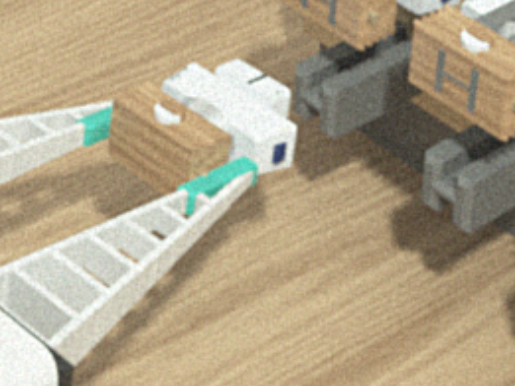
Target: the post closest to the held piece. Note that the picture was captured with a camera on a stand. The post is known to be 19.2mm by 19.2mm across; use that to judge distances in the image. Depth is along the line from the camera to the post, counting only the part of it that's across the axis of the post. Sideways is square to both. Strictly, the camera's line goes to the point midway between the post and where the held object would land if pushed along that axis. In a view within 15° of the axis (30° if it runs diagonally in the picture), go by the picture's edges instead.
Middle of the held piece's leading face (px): (258, 105)
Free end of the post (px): (310, 103)
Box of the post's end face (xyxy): [293, 76, 328, 131]
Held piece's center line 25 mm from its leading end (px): (206, 127)
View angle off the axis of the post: 53.2°
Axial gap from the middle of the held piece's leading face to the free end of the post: 20 mm
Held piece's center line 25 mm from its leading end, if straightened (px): (201, 134)
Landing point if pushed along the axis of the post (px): (303, 83)
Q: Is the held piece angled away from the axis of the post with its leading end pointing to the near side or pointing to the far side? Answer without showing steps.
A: Far side
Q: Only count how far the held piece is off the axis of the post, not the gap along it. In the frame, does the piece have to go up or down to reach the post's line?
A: It has to go down in the frame.
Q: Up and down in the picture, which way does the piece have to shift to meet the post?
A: Down
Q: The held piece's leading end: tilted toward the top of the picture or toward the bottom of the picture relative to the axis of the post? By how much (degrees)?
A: 2.4° down
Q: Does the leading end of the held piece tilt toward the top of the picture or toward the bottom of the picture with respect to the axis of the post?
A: Down
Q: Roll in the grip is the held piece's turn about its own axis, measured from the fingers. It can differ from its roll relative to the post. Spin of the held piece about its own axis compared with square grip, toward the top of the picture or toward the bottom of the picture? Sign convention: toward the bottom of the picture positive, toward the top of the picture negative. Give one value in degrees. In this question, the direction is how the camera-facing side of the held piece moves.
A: 0.0
